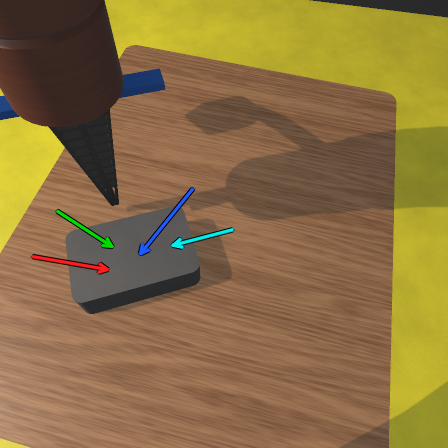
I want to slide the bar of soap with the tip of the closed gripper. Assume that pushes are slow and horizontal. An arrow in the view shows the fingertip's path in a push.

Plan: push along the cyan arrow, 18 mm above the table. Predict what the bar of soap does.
It slides along with almost no turn.

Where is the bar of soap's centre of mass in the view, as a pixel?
(134, 258)
